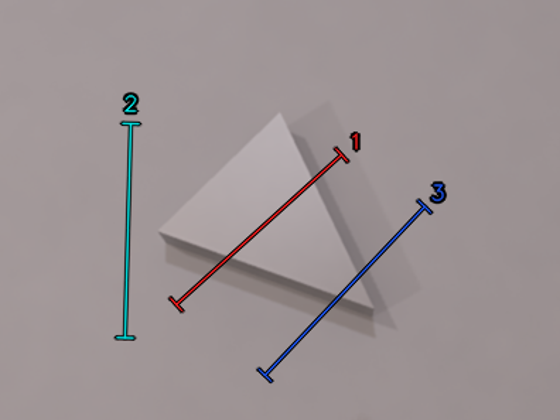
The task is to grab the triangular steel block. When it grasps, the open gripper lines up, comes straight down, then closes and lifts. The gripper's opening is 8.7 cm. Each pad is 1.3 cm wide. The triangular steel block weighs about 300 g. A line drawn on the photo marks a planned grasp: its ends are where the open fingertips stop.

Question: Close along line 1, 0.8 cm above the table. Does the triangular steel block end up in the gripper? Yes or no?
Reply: Yes
